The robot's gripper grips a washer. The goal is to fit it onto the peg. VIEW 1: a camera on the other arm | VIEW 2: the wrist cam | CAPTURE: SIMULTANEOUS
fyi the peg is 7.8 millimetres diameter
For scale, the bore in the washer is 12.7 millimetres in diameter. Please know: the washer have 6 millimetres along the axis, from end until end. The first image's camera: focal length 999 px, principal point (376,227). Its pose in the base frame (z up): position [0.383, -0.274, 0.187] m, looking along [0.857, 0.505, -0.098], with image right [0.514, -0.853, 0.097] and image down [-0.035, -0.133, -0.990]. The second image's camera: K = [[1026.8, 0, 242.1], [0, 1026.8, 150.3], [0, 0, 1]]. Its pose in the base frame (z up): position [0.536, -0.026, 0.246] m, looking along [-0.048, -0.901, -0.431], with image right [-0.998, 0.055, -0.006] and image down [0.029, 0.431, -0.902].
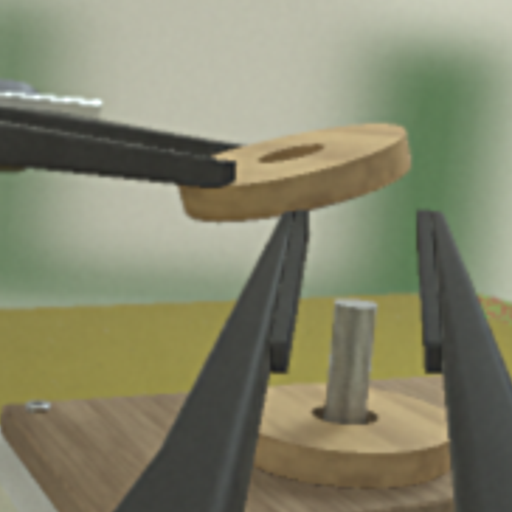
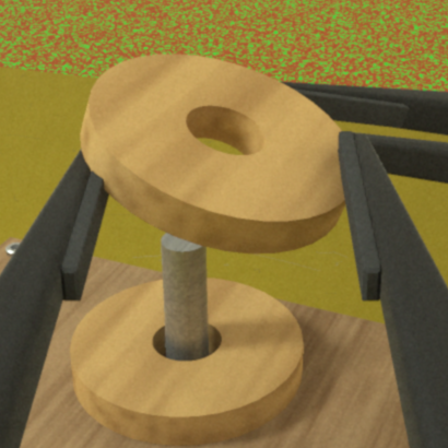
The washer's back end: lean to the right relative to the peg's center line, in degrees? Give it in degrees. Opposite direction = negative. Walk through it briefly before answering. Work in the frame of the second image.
Leading end at (214,162)
10 mm back along its center line: (233,110)
If it were straight, that would be at (213,103)
The difference has a component of 19.2 px to the right
At about 6.65 px/mm, that's 19.2 / 6.65 = 2.9 mm
Its back end leans asin(2.9 / 10) = 17° that way, so its leading end points to the left
=> 17
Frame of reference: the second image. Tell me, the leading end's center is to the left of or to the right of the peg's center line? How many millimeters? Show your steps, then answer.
Leading end at (214,162), peg at (183,239)
Gap along the axis ≈ 20.3 mm
Pushed straight on, it lands at (216,274)
Its miss has a component of 32.3 px to the right
Scale that way ≈ 5.94 px/mm
Offset = 32.3 / 5.94 = 5.4 mm
=> Right, 5.4 mm
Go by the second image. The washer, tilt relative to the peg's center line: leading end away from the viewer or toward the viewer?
Away
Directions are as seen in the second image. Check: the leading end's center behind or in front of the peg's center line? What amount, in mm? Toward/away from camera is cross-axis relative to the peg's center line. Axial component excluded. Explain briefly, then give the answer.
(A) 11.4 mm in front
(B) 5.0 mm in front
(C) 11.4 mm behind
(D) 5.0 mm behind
The second image: leading end at (214,162), peg at (183,239)
The first image: leading end at (298,186), peg at (355,303)
Let g be the gap along the axis, d the offset away from the second image's camera, and s the offset to the right in the second image
s ≈ 5.4 mm
In the second image it looks 11.7 mm out along the axis: 0.86 g + 0.51 d - 0.01 s = 11.7
In the first image it looks -12.5 mm across the axis (right is positive): 0.85 d - 0.52 s = -12.5
Solving: g = 20.4 mm, d = -11.4 mm
=> A
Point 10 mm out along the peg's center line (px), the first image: (361,249)
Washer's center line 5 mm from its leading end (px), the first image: (292,160)
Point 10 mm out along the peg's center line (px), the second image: (181,188)
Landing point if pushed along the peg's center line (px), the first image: (288,295)
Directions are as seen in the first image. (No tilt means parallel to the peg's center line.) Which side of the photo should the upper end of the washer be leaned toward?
The right.
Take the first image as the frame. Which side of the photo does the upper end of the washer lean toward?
The left.
